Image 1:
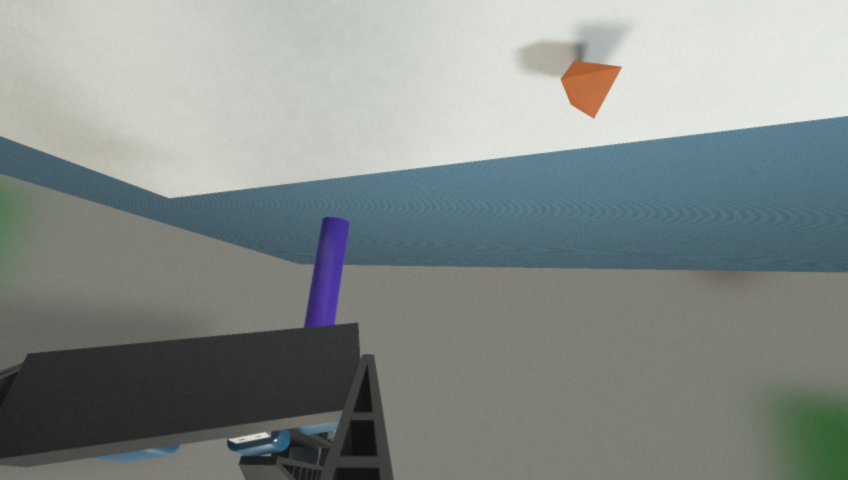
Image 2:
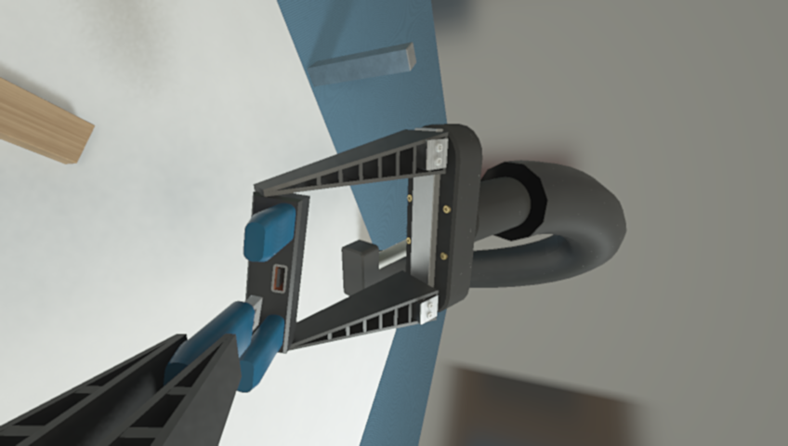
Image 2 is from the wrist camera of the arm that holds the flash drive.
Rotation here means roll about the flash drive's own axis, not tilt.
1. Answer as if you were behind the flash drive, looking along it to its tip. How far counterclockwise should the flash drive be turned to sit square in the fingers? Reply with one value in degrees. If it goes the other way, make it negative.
12.7
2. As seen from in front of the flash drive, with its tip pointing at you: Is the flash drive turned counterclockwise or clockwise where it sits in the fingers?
Counterclockwise
